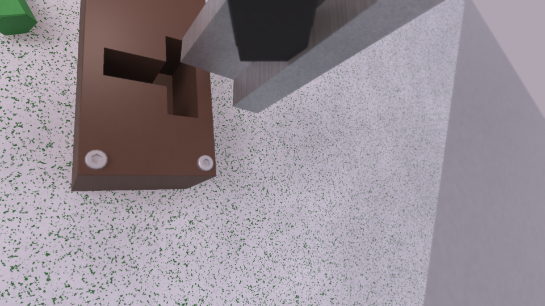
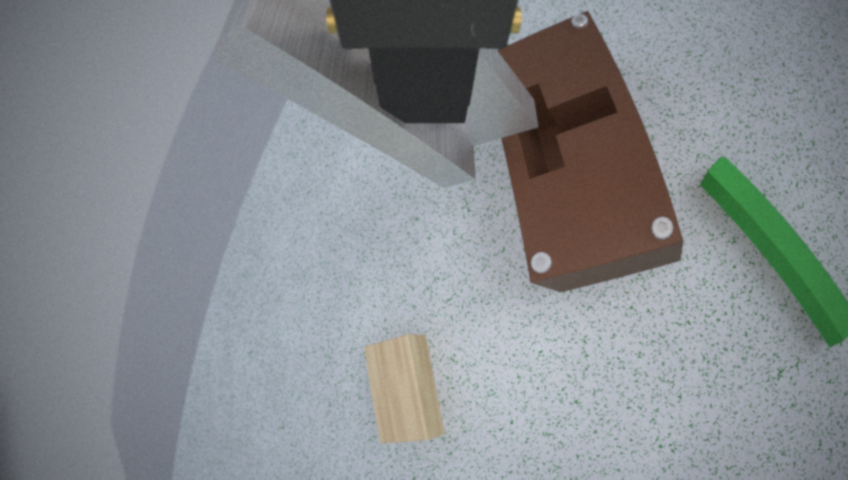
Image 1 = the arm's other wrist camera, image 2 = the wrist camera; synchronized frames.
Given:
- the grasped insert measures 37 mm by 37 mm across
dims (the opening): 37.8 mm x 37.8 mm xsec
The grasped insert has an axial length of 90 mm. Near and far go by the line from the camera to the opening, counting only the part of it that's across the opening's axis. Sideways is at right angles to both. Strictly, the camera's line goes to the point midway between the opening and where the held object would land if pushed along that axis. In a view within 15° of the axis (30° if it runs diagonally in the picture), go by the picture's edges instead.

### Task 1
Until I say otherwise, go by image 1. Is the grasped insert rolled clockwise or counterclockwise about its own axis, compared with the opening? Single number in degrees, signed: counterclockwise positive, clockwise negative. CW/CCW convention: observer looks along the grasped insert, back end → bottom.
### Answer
-6
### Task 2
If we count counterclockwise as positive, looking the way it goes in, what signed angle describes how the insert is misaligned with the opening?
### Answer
-6°
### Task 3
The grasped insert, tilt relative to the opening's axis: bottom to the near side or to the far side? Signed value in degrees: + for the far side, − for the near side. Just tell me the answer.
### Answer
1
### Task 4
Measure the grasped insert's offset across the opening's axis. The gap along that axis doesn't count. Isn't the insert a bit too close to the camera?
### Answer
No
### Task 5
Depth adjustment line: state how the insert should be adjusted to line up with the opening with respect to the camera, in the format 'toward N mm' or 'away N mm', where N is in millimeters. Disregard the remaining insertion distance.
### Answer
toward 15.2 mm
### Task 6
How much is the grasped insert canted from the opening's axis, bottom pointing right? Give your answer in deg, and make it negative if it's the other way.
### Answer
-1
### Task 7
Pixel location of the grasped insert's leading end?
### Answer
(221, 66)
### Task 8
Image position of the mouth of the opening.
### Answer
(154, 71)
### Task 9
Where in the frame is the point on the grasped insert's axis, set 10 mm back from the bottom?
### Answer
(232, 55)
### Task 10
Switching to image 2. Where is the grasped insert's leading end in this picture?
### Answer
(488, 129)
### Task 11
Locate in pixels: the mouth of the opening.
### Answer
(564, 116)
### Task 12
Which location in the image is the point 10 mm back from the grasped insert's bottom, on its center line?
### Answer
(474, 116)
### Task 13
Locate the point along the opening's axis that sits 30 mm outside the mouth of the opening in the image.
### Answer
(535, 71)
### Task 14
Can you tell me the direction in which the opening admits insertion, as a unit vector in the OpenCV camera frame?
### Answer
[0.58, 0.20, 0.79]
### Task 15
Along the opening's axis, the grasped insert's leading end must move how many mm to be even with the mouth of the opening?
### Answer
13.3 mm
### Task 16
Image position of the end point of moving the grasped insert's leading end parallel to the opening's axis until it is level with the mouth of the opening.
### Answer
(504, 144)
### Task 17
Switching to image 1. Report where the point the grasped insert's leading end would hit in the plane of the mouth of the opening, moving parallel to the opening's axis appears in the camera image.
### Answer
(209, 79)
